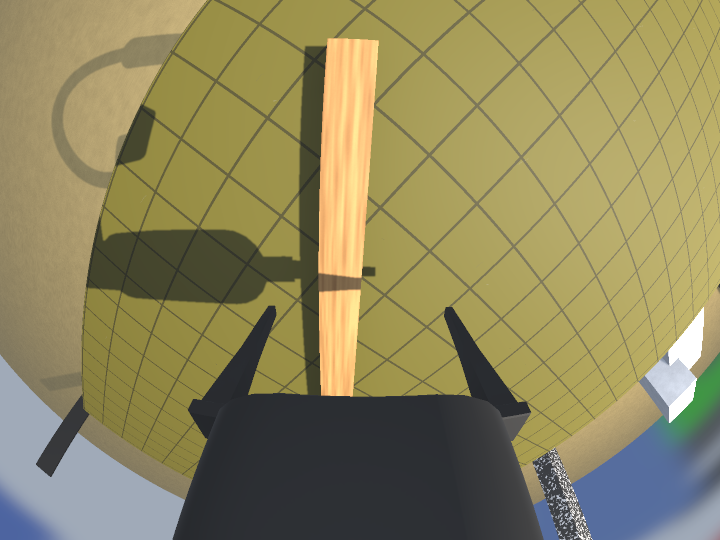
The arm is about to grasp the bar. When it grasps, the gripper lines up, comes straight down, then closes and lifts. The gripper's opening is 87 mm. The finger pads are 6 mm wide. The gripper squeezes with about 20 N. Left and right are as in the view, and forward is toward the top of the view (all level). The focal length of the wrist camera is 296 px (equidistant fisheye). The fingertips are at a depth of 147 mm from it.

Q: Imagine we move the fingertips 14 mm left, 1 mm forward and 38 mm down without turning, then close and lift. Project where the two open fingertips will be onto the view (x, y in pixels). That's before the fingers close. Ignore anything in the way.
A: [270, 274] and [408, 275]

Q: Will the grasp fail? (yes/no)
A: no

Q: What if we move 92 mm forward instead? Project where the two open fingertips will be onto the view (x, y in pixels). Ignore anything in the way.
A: [255, 121] and [465, 122]

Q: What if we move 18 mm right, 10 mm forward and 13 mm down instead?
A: [312, 281] and [473, 282]

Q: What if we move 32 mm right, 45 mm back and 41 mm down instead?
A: [344, 330] and [464, 329]

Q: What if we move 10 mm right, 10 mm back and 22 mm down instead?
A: [303, 303] and [449, 304]

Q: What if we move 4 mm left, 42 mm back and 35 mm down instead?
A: [291, 331] and [417, 332]

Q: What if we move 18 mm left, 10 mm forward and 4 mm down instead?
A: [242, 288] and [411, 290]

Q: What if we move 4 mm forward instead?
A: [274, 303] and [445, 305]
